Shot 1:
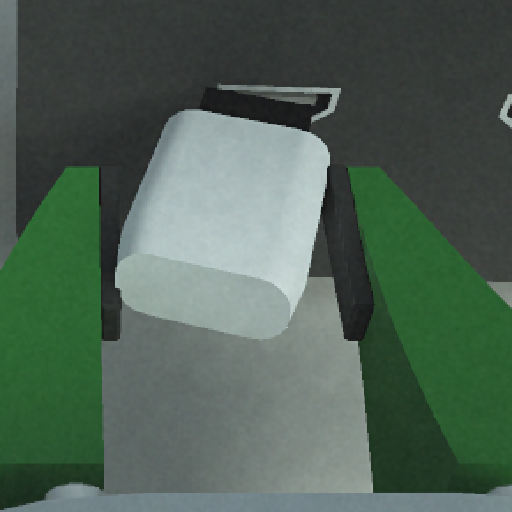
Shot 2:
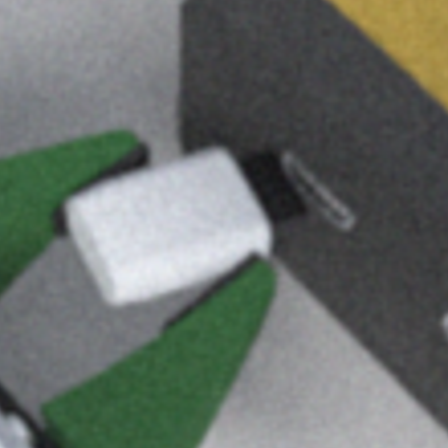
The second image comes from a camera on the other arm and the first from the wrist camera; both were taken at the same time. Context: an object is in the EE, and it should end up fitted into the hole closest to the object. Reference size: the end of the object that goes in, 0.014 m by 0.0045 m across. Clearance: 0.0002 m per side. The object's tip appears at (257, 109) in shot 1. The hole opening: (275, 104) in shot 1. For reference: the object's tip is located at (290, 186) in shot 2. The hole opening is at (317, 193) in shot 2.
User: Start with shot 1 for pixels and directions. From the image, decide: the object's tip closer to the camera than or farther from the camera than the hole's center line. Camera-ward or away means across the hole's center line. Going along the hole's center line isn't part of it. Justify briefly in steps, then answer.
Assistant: Shot 1: tip at (257, 109), hole at (275, 104)
Shot 2: tip at (290, 186), hole at (317, 193)
Let g be the gap along the axis, d the offset away from shot 1's camera, and s the offset to the right in shot 1
s ≈ -2.4 mm
In shot 1 it looks 0.3 mm out along the axis: 0.73 g + 0.69 d + 0.01 s = 0.3
In shot 2 it looks 2.7 mm out along the axis: 0.93 g + 0.31 d - 0.19 s = 2.7
Solving: g = 3.5 mm, d = -3.2 mm
Answer: Closer

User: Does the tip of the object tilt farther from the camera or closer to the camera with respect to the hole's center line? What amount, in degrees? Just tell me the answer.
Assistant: 15 degrees farther

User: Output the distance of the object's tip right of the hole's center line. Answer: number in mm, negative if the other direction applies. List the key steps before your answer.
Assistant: Tip at (257, 109), hole at (275, 104)
Gap along the axis ≈ 3.5 mm
Pushed straight in, it lands at (255, 90)
Its miss has a component of 17.9 px left
Scale that way ≈ 7.58 px/mm
Offset = 17.9 / 7.58 = 2.4 mm
Answer: -2.4

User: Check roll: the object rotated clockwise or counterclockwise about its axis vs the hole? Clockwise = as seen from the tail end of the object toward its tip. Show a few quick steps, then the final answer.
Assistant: Across its tip, its midline runs from (205, 99) to (311, 119)
Matched to the hole, that would run from (205, 97) to (311, 121)
So it's rolled about 3° counterclockwise
Answer: Counterclockwise
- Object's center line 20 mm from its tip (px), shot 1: (229, 202)
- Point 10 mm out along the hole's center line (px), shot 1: (284, 160)
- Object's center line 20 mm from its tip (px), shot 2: (182, 221)
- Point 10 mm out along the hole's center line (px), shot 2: (273, 229)
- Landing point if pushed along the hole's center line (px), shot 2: (305, 174)

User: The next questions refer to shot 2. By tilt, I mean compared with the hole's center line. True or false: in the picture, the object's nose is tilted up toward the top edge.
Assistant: False
